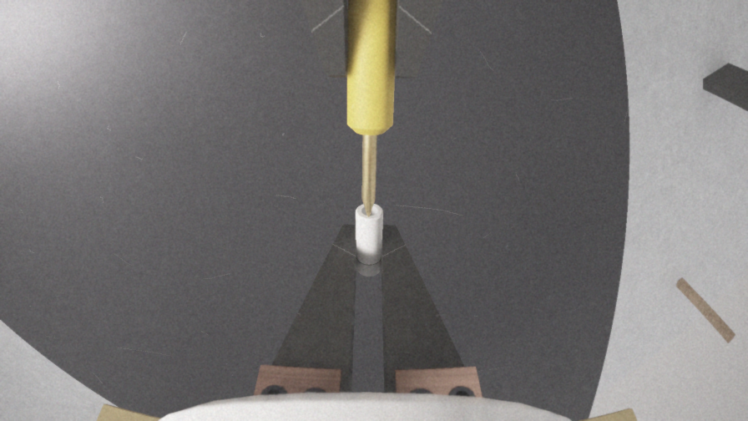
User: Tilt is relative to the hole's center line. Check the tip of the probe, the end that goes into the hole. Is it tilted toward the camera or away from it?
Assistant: Toward the camera

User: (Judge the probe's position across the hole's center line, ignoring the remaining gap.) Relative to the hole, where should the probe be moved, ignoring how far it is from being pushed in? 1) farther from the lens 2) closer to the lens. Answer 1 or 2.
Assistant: 1
